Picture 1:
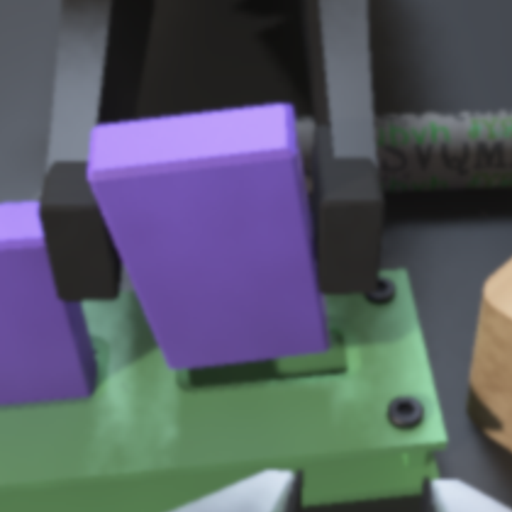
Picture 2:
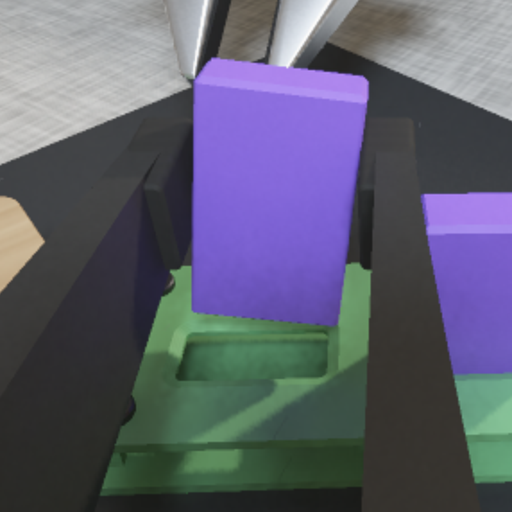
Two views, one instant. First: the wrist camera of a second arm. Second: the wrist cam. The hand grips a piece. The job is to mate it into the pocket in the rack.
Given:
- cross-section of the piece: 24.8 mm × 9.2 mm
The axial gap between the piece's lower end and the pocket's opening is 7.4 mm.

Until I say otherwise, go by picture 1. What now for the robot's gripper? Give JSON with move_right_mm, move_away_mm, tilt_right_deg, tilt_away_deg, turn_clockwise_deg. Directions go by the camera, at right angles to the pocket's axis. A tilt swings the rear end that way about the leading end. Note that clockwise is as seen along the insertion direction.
{"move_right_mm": 2.7, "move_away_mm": 3.5, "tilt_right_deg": 6, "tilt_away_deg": 7, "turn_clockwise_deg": -3}
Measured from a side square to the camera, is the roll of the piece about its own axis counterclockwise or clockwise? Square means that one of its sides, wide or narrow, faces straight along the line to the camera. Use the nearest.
clockwise
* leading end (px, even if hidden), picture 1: (249, 339)
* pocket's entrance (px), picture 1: (267, 352)
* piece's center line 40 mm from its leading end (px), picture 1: (195, 154)
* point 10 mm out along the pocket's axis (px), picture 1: (264, 310)
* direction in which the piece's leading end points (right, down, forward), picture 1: [0.07, 0.58, 0.81]
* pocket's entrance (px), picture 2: (254, 350)
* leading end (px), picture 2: (268, 304)
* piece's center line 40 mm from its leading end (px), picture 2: (284, 94)
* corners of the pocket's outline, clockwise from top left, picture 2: (186, 328), (328, 325), (326, 373), (172, 377)
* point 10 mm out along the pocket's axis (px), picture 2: (249, 310)
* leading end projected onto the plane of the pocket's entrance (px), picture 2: (271, 333)
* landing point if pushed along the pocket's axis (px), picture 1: (252, 370)
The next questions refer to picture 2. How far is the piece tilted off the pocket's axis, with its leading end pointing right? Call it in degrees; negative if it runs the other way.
-8
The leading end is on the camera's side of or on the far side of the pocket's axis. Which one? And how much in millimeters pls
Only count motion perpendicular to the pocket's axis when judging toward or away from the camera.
far side, 2.9 mm
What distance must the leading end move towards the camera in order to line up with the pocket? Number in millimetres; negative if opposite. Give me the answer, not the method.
2.9
